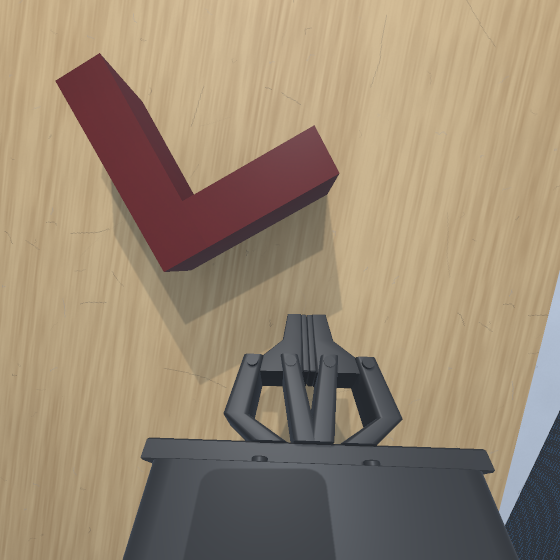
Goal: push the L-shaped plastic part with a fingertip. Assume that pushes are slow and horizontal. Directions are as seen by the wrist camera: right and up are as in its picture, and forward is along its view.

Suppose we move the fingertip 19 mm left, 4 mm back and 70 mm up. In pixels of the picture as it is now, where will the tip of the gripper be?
[265, 178]

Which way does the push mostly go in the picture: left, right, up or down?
up

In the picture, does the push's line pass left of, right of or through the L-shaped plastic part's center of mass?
Right of it

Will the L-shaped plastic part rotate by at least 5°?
Yes.

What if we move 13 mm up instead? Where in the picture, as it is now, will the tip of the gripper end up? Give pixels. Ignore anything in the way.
[305, 296]

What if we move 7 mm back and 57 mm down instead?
[307, 450]

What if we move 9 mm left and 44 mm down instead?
[286, 412]

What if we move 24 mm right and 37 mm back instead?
[387, 343]
